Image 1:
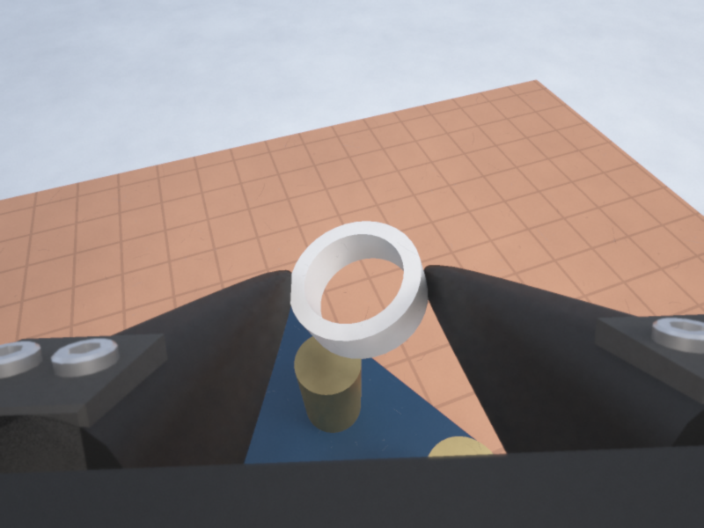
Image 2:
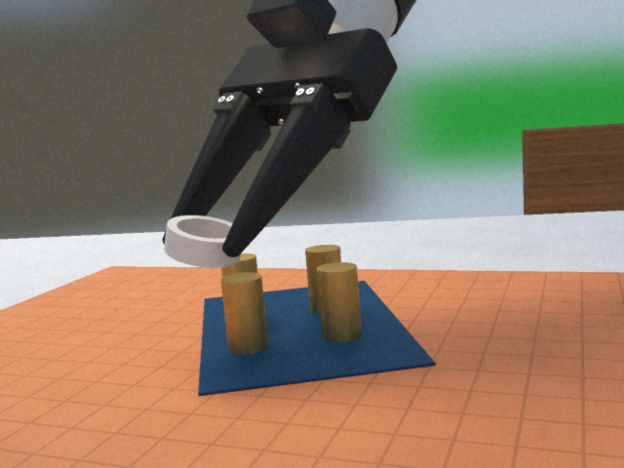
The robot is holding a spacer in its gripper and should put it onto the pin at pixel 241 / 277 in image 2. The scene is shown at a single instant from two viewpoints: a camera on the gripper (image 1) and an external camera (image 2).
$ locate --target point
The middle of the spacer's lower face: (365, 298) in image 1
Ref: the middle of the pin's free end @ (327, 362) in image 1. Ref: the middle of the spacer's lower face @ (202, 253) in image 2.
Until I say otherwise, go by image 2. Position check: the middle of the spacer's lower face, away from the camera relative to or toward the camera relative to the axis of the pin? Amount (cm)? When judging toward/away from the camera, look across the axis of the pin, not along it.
Toward, 0.01 cm
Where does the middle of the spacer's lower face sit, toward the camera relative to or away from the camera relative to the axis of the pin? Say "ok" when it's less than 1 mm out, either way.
ok
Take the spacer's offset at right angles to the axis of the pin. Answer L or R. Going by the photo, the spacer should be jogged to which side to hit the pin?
R
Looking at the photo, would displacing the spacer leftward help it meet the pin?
No
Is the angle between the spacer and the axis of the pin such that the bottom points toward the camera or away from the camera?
Away
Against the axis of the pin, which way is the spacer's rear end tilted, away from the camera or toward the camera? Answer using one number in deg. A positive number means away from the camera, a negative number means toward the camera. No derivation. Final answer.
-10
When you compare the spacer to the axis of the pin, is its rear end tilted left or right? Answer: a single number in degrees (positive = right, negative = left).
14
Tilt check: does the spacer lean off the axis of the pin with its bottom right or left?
Left
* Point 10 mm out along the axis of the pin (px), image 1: (326, 349)
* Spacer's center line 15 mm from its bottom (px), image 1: (353, 277)
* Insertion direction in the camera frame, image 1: [0.01, 0.61, 0.79]
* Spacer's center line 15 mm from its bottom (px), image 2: (205, 229)
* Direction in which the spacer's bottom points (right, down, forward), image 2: [-0.18, 0.94, 0.30]
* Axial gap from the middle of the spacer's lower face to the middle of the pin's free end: 1.77 cm
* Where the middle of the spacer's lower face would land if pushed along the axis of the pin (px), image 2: (205, 281)
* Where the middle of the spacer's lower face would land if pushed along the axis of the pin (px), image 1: (364, 323)
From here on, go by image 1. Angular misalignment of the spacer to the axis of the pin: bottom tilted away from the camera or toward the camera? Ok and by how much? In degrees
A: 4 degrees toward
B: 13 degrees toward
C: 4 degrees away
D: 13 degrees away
C
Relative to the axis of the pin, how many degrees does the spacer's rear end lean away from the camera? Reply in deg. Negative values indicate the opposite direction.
-4
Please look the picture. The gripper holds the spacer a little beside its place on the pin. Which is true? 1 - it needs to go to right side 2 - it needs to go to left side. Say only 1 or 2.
2
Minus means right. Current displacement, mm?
-14.8 mm
